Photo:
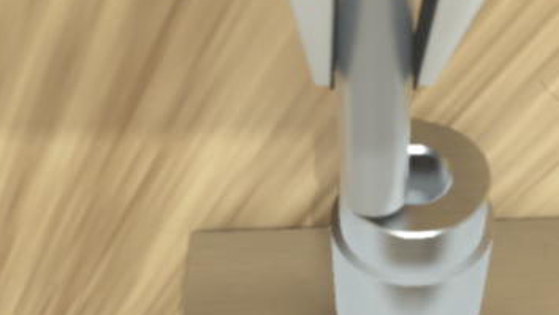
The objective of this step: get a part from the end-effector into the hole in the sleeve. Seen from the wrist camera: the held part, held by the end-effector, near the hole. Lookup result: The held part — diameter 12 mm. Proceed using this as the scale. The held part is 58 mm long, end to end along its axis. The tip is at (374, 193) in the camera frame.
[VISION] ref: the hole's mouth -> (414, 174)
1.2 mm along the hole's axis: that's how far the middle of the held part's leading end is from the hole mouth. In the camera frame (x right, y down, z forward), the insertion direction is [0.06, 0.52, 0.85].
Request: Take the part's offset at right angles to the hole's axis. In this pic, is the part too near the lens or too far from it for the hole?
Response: Too near
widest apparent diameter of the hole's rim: 68 px
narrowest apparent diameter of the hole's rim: 51 px

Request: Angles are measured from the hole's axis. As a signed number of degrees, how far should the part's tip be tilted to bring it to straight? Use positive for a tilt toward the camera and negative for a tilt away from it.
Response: -6.8°

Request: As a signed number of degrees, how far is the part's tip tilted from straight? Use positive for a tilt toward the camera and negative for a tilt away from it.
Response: +6.8°
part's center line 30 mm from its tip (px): (373, 46)
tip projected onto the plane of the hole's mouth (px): (374, 197)

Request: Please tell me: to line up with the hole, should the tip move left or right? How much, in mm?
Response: right, 7.2 mm
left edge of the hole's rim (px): (380, 174)
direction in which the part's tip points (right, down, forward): [0.05, 0.62, 0.78]
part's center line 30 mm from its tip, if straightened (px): (373, 61)
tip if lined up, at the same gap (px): (414, 170)
